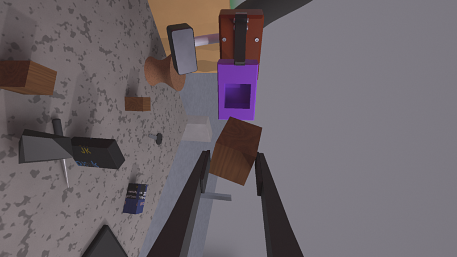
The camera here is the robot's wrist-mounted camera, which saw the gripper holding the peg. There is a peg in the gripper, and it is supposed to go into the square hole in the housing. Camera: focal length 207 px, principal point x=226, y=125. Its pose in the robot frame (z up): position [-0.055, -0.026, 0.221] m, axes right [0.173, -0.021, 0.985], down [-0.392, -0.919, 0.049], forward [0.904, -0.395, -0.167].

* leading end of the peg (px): x=241, y=135
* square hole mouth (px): x=237, y=96
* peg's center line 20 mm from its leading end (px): x=235, y=152
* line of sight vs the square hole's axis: 21 deg
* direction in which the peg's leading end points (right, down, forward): [0.25, -0.47, 0.85]
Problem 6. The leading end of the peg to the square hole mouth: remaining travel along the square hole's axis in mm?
Hard to tell at this size: probably 59 to 80 mm. A closer look would help.
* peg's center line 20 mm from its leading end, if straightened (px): x=241, y=152
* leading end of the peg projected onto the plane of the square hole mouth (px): x=241, y=98
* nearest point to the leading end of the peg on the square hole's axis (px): x=235, y=133
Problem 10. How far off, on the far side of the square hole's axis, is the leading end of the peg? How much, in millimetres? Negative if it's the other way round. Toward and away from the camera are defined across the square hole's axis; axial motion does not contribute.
2
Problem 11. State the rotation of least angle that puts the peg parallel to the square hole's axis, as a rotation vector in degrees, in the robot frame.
[-1, 11, 0]
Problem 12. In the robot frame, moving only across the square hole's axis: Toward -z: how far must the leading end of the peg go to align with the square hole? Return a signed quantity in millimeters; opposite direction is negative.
4
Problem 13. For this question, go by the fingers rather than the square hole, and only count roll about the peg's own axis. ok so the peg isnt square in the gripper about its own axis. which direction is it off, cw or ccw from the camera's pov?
cw
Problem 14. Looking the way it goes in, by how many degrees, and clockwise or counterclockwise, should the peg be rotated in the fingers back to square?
It should be rotated 14° counterclockwise back to square.
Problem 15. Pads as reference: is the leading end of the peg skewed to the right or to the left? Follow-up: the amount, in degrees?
right, 11 deg
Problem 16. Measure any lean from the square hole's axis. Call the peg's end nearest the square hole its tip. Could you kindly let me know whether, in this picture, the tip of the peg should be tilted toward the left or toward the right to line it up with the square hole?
The tip should be tilted toward the left.
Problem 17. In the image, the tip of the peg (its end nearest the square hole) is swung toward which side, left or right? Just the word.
right
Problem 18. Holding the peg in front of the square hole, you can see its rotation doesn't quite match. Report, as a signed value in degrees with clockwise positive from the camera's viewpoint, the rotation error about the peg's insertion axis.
+14 degrees
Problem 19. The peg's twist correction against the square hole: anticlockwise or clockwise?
The twist correction is anticlockwise.
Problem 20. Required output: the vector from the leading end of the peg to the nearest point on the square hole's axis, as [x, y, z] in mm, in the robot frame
[-0.6, 1.7, -3.9]
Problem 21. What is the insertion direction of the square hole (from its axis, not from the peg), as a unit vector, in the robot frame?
[0.99, 0.09, -0.11]
